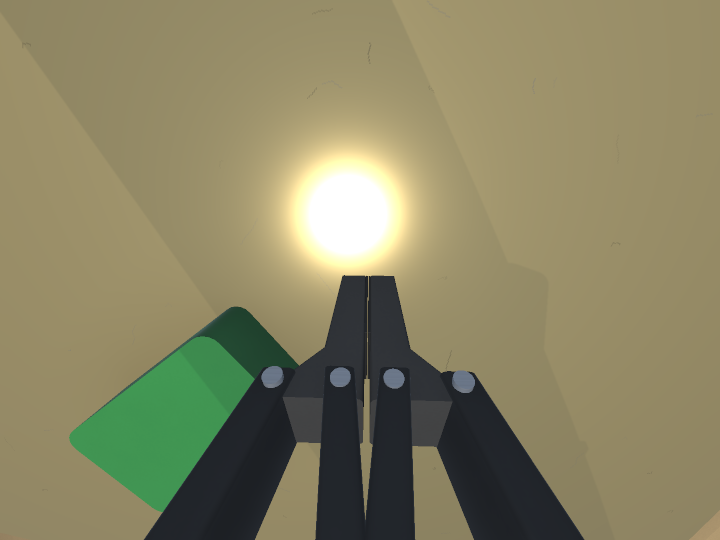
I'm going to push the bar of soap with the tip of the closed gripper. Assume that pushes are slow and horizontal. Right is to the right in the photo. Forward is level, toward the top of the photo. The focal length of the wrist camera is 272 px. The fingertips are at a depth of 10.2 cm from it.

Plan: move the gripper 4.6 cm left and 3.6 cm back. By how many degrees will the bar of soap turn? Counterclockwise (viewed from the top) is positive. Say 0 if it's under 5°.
0
